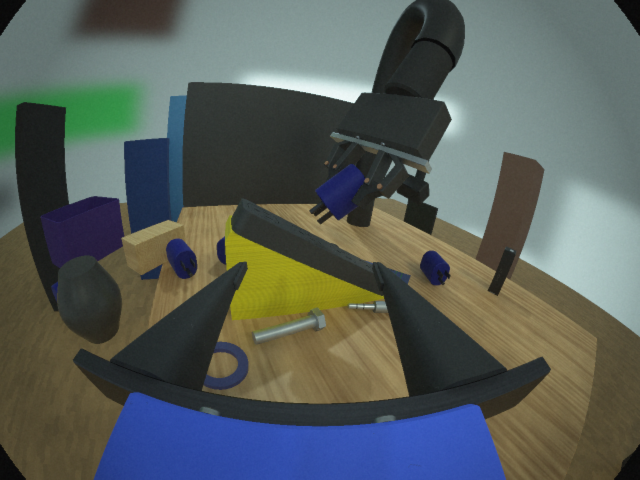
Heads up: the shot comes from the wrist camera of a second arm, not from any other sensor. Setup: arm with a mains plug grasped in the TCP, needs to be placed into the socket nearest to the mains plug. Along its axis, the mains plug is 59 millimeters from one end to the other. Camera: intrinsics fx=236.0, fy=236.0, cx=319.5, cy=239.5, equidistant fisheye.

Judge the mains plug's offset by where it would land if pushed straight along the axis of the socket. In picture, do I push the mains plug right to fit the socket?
Yes
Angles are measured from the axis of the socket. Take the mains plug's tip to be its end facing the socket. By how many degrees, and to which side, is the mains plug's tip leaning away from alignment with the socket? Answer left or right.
21 degrees, left
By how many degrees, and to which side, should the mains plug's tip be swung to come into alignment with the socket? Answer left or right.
21 degrees, right
